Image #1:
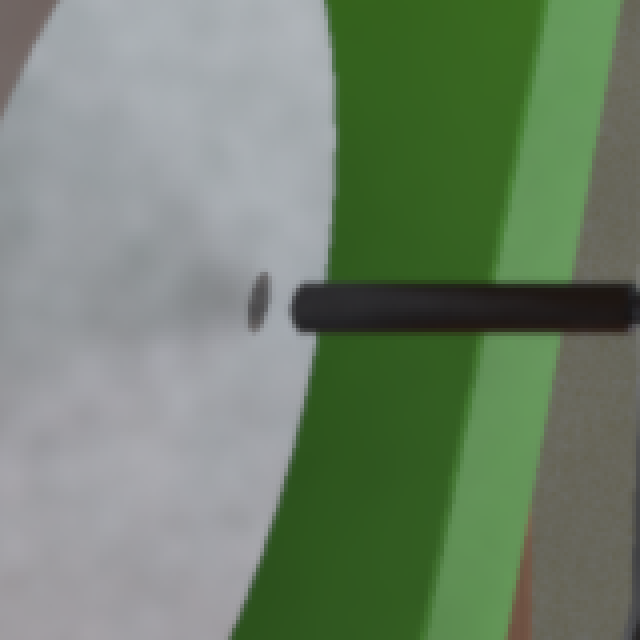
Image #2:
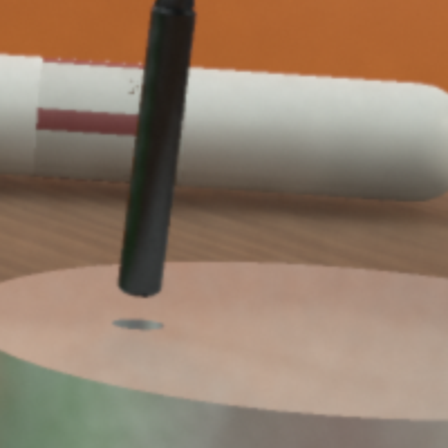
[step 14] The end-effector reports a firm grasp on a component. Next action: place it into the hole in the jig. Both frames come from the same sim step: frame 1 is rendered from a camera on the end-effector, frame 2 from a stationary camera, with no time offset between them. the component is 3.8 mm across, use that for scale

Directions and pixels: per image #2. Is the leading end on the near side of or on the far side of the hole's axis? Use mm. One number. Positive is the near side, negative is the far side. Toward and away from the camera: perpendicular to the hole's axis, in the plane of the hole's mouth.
-0.1

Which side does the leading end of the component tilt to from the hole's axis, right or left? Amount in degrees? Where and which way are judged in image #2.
3 deg left

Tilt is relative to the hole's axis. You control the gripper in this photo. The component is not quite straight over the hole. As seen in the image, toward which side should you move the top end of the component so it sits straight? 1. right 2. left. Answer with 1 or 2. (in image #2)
2
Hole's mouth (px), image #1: (259, 302)
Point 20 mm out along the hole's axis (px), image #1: (536, 333)
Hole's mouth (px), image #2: (138, 324)
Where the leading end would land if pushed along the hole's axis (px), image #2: (136, 324)
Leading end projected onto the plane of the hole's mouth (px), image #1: (259, 303)
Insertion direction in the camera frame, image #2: [-0.07, 0.98, 0.19]
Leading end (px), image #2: (138, 291)
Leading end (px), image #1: (298, 307)
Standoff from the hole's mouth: 2.8 mm
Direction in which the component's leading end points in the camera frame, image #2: [-0.13, 0.95, 0.30]
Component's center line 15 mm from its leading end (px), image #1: (505, 307)
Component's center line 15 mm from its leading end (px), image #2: (160, 119)

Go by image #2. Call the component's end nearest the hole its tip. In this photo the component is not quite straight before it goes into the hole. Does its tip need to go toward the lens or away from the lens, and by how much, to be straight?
Toward the lens, 6°
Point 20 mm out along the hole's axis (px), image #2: (152, 88)

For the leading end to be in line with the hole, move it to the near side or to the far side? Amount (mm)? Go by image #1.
0.1 mm to the near side
